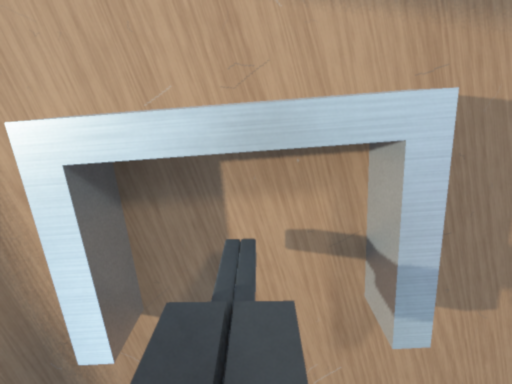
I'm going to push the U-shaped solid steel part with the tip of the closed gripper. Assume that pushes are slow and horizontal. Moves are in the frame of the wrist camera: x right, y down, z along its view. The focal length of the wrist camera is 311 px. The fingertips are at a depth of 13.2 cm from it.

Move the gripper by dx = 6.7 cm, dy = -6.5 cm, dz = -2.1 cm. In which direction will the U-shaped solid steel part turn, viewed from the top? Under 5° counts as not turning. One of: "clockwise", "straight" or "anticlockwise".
anticlockwise
